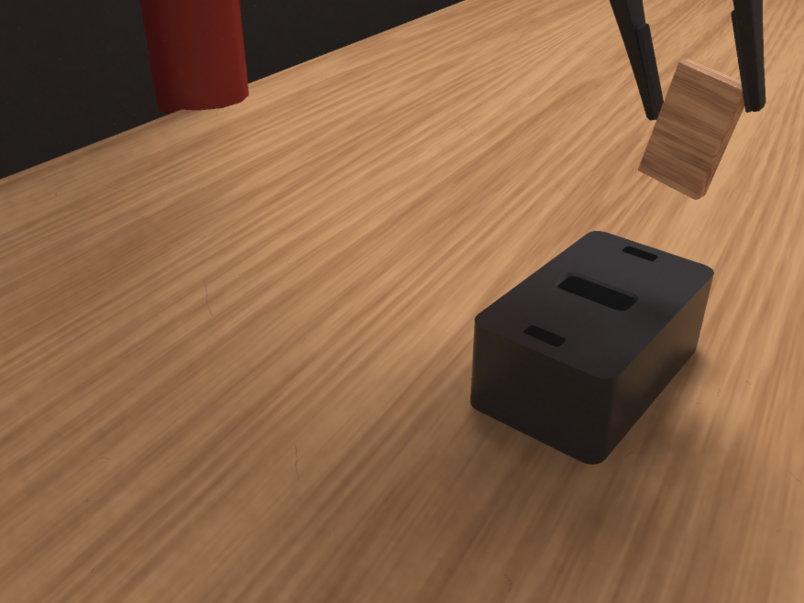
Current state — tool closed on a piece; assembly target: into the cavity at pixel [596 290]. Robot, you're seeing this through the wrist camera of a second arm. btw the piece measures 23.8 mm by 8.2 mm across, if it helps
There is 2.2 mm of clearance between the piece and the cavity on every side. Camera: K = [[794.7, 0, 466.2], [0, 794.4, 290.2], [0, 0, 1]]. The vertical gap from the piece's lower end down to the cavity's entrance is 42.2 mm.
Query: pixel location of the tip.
[671, 182]
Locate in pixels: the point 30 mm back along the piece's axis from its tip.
[704, 101]
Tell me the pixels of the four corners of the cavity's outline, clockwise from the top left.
[555, 285], [571, 272], [638, 296], [623, 311]
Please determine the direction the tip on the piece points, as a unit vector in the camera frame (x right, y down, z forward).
[-0.22, 0.80, 0.55]
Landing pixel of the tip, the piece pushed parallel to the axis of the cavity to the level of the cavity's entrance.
[651, 286]
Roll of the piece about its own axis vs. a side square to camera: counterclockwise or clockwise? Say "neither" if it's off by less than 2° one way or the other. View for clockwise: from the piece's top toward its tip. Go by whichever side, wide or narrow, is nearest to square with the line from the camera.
Clockwise
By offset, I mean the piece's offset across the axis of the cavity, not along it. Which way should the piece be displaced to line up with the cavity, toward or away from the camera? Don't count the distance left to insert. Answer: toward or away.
toward
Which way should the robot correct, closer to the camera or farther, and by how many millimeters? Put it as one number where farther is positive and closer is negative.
-9.8 mm
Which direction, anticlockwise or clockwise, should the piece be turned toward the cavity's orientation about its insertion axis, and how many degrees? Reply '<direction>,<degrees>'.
anticlockwise,4
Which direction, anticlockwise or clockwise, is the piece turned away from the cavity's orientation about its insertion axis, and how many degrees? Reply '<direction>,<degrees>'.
clockwise,4
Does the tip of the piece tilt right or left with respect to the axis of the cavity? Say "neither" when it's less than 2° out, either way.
Left
